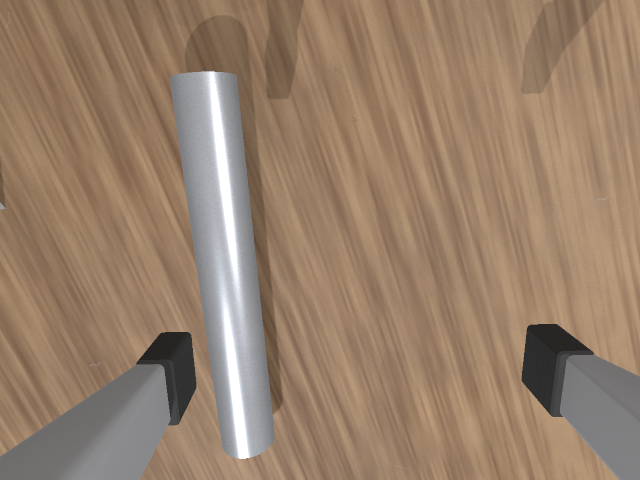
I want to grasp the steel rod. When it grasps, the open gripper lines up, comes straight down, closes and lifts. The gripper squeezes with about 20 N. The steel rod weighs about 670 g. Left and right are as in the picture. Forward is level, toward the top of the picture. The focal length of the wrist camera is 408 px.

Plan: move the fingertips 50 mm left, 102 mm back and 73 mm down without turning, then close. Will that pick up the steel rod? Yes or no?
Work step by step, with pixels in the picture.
Open fingertips: [152, 468] and [328, 464]
Their height above the table: 13 mm
Way in: clear.
Between the pads: nothing. They close 8 mm to the side of it.
Answer: No
